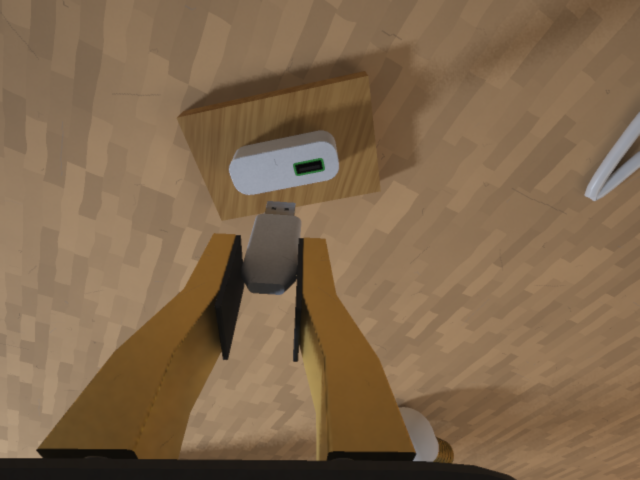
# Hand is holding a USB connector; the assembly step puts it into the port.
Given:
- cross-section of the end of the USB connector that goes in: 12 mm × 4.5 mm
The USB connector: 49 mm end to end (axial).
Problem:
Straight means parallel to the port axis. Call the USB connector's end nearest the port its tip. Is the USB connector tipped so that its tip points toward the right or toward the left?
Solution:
Its tip points toward the right.

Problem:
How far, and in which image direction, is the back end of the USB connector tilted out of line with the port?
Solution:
2° to the left

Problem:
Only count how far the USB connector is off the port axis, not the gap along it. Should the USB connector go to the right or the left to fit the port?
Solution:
It should go to the right.

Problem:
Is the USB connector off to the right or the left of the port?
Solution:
It's off to the left.

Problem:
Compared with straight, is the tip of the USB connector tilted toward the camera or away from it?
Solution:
The tip is tilted 2° toward the camera.

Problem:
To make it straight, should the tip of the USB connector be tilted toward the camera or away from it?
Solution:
The tip should be tilted 2° away from the camera.

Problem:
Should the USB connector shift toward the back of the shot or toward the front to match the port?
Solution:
Toward the front

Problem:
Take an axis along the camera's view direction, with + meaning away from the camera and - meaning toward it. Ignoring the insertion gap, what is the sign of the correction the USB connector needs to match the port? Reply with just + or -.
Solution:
-

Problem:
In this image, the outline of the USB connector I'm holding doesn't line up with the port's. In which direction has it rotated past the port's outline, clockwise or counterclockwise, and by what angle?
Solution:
Clockwise, 16°.
